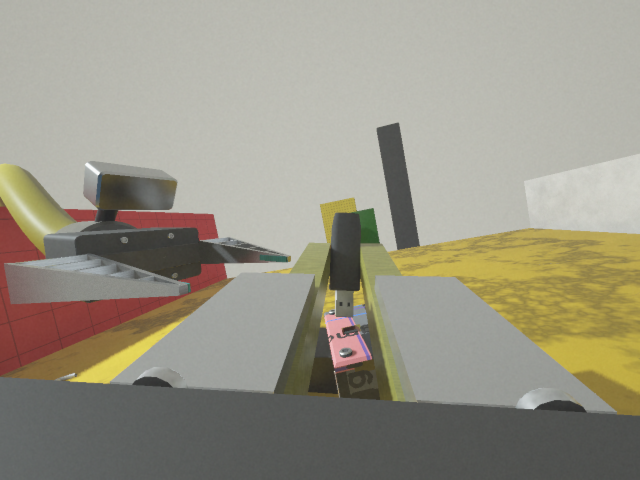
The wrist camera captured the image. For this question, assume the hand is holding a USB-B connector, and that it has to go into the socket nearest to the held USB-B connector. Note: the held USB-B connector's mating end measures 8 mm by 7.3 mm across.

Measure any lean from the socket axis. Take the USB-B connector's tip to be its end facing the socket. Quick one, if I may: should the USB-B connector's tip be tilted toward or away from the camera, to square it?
Away

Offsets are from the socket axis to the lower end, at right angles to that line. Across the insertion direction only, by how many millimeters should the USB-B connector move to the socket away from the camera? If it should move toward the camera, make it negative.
+1.9 mm

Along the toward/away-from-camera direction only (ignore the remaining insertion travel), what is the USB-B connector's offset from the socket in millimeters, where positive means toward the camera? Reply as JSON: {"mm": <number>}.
{"mm": 1.9}

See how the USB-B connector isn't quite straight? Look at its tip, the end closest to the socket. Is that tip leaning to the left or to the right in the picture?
Left

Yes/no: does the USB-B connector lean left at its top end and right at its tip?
no

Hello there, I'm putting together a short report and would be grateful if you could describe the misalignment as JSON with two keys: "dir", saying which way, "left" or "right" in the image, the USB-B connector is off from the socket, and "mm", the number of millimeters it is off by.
{"dir": "left", "mm": 2.2}

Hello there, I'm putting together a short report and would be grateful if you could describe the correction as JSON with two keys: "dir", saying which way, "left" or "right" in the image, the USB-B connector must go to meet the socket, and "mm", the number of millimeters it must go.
{"dir": "right", "mm": 2.2}

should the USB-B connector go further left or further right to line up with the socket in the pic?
further right
